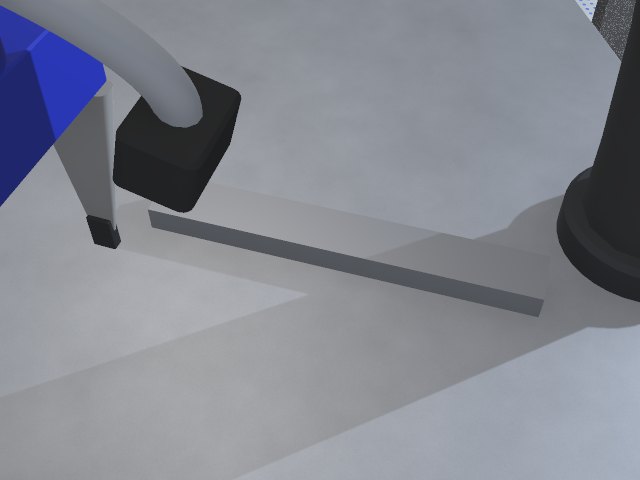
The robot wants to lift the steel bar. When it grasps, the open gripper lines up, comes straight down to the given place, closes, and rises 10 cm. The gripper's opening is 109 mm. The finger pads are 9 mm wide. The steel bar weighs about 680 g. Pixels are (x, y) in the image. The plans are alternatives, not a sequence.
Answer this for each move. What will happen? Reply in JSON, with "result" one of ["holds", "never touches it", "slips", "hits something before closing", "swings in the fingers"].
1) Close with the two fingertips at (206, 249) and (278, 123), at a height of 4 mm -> {"result": "swings in the fingers"}
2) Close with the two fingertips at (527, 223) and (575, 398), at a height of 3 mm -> {"result": "slips"}
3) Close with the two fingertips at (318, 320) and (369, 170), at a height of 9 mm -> {"result": "holds"}
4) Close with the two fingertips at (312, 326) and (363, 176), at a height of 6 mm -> {"result": "holds"}
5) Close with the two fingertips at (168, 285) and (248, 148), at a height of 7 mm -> {"result": "swings in the fingers"}
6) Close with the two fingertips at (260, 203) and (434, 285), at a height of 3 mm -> {"result": "hits something before closing"}
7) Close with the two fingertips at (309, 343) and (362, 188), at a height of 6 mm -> {"result": "holds"}
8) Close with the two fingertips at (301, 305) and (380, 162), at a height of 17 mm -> {"result": "never touches it"}
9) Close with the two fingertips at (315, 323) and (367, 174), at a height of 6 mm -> {"result": "holds"}
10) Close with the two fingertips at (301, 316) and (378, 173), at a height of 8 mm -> {"result": "holds"}
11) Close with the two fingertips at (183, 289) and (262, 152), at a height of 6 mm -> {"result": "swings in the fingers"}
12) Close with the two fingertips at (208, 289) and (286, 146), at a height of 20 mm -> {"result": "never touches it"}
